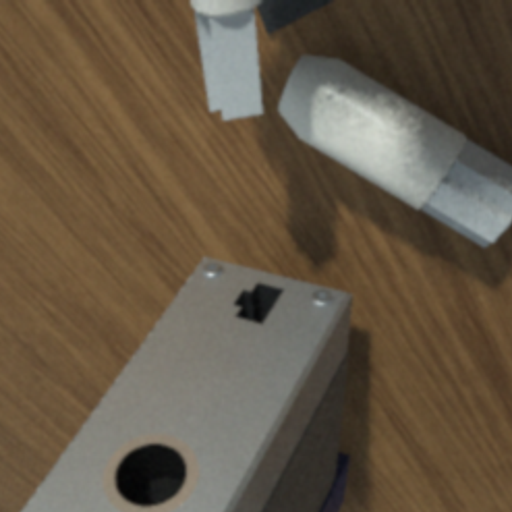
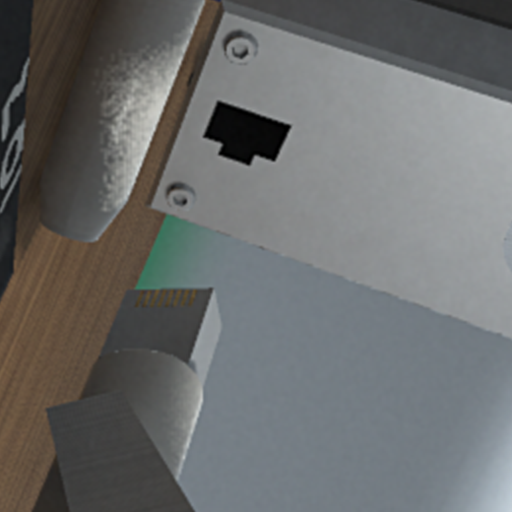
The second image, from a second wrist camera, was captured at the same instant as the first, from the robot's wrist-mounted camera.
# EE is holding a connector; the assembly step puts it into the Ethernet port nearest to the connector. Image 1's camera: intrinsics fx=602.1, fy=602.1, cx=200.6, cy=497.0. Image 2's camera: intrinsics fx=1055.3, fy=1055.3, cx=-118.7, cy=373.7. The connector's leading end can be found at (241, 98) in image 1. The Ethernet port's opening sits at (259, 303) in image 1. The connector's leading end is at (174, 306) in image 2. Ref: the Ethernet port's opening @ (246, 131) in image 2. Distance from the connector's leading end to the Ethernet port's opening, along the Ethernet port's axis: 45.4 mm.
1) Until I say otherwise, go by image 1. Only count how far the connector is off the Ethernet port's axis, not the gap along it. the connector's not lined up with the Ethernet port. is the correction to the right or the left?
to the right
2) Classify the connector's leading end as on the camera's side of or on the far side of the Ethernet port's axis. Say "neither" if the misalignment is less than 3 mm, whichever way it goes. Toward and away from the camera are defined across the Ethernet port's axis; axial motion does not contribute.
neither
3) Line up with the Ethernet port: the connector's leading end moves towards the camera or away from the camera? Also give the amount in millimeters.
0.5 mm towards
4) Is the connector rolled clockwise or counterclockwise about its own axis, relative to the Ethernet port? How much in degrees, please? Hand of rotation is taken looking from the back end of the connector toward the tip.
27.9° counterclockwise
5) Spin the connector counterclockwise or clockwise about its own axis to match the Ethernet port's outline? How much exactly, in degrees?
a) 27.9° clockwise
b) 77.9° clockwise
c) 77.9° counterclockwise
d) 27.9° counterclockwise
a
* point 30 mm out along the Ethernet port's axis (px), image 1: (251, 184)
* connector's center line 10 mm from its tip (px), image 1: (234, 32)
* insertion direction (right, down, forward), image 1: [0.13, 0.49, 0.86]
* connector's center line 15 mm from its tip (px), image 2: (146, 383)
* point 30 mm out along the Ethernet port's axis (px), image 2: (203, 236)
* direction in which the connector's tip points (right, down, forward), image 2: [0.40, -0.67, 0.62]
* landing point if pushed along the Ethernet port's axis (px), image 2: (243, 136)
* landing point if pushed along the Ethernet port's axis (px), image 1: (256, 301)
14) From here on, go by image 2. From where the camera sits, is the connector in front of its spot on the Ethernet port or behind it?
behind
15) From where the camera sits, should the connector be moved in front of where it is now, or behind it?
in front
